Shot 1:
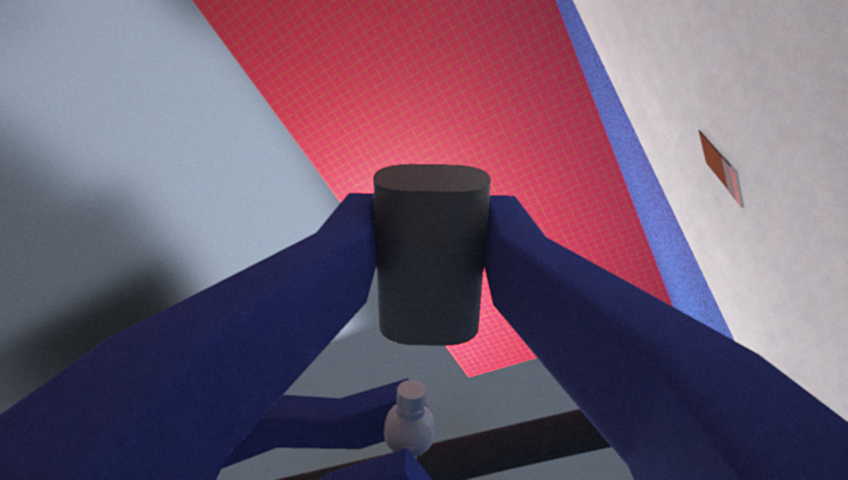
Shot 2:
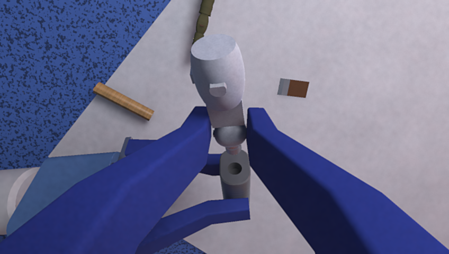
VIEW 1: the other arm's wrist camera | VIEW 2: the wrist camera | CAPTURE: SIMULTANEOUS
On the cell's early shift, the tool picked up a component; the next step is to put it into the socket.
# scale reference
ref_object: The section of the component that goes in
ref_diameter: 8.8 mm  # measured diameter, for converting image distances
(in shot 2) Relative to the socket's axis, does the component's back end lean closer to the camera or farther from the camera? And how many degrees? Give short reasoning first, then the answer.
Tip at (233, 148)
50 mm back along its center line: (219, 77)
If it were straight, that would be at (229, 73)
The difference has a component of 3.6 px closer to the camera
At about 1.51 px/mm, that's 3.6 / 1.51 = 2.4 mm
Its back end leans asin(2.4 / 50) = 3° that way, so its tip points farther from the camera
So: Closer, 3°

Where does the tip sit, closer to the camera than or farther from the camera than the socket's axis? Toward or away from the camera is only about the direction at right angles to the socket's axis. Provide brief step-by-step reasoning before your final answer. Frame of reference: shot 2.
Shot 2: tip at (233, 148), socket at (234, 168)
Shot 1: tip at (411, 389), socket at (420, 324)
Let g be the gap along the axis, d the offset away from shot 2's camera, and s the offset to the right in shot 2
s ≈ 0.1 mm
In shot 2 it looks 10.8 mm out along the axis: 0.53 g + 0.85 d = 10.8
In shot 1 it looks 19.2 mm out along the axis: 0.8 g + 0.02 d - 0.6 s = 19.2
Solving: g = 24.1 mm, d = -2.3 mm
So: Closer

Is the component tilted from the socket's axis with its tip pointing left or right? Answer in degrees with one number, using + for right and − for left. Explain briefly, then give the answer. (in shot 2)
Tip at (233, 148)
50 mm back along its center line: (219, 77)
If it were straight, that would be at (229, 73)
The difference has a component of 10.1 px left
At about 2.52 px/mm, that's 10.1 / 2.52 = 4.0 mm
Its back end leans asin(4.0 / 50) = 5° that way, so its tip points right
So: +5
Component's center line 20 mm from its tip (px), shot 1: (408, 440)
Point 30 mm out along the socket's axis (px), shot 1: (419, 404)
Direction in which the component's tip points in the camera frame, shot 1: [0.06, -0.93, -0.37]
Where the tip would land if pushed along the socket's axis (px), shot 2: (235, 171)
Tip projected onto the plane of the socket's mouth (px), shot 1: (411, 323)

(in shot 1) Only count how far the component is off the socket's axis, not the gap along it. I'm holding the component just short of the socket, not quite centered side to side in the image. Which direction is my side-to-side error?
Leftward.

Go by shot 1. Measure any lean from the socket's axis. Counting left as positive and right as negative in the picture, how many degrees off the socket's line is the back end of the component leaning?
3°

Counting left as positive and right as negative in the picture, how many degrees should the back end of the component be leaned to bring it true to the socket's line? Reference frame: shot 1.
-3°
